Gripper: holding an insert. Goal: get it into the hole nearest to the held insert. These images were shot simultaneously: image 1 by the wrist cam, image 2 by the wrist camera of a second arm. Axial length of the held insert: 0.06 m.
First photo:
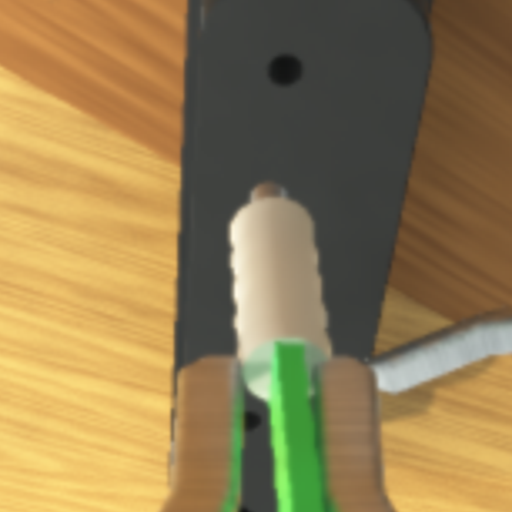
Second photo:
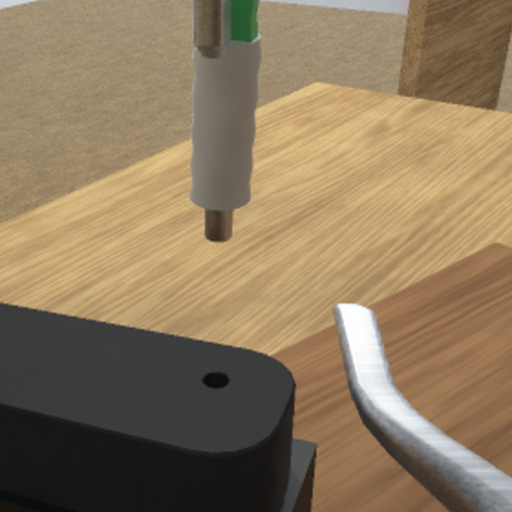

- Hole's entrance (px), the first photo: (285, 70)
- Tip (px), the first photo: (268, 197)
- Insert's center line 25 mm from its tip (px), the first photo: (281, 327)
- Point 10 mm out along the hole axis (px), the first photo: (286, 112)
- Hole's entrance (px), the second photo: (216, 379)
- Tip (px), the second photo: (218, 235)
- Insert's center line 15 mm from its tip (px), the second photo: (222, 151)
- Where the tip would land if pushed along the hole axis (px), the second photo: (218, 373)
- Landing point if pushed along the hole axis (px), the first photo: (269, 71)
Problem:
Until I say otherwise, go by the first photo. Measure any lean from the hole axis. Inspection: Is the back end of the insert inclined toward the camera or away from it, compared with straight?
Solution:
The back end is inclined 4° toward the camera.
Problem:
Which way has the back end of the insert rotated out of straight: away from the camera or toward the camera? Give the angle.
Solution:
Toward the camera, 4°
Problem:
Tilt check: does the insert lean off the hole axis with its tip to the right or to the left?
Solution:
Left
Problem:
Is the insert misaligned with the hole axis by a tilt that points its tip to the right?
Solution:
No
